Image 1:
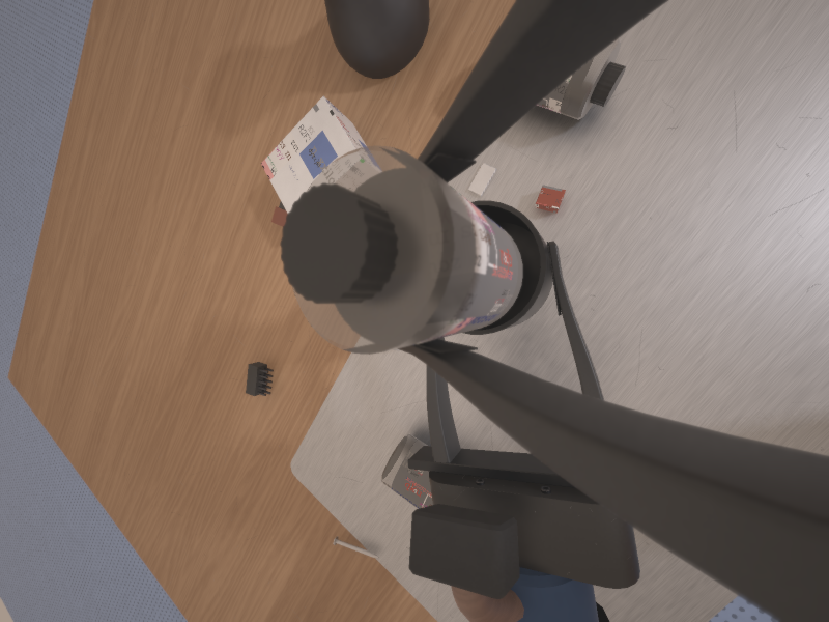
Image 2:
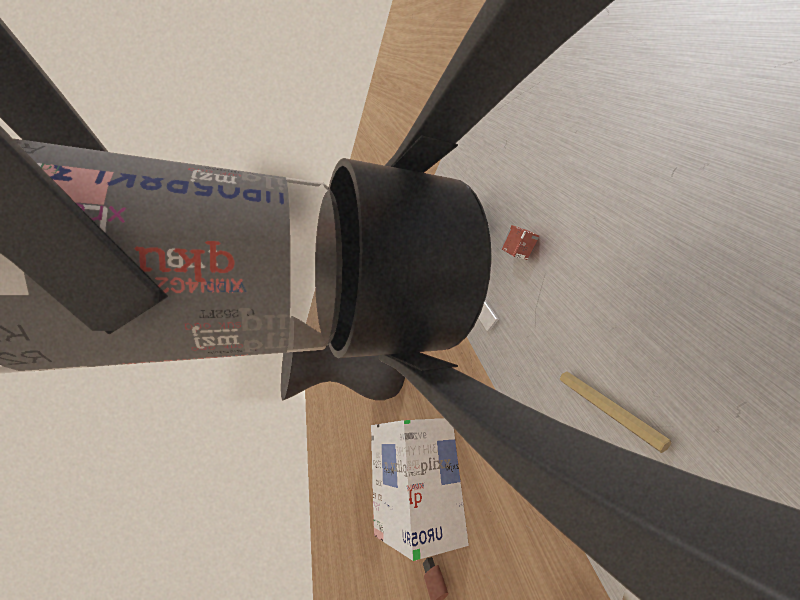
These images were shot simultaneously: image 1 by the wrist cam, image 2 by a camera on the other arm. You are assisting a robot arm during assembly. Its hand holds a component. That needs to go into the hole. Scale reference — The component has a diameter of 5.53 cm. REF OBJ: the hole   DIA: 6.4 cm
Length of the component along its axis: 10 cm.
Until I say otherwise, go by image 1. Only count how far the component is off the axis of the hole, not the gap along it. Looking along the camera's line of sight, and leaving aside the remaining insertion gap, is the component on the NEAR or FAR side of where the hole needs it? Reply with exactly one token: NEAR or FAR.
FAR
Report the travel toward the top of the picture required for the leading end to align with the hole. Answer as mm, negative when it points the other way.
4.2
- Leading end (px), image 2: (325,268)
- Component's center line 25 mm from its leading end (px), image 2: (244,265)
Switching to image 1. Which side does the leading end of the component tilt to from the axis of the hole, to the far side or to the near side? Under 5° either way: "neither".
neither
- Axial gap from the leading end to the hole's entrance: 4.0 mm
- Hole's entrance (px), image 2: (335,261)
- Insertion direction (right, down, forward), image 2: [0.92, 0.00, 0.40]
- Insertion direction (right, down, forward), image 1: [0.48, -0.02, 0.88]
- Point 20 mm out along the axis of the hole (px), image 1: (460,264)
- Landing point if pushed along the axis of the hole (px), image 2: (337,268)
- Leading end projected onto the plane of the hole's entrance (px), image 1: (469,275)
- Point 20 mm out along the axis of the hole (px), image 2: (275,258)
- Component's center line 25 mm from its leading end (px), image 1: (447,270)
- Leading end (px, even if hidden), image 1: (467,275)
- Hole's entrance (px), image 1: (474,268)
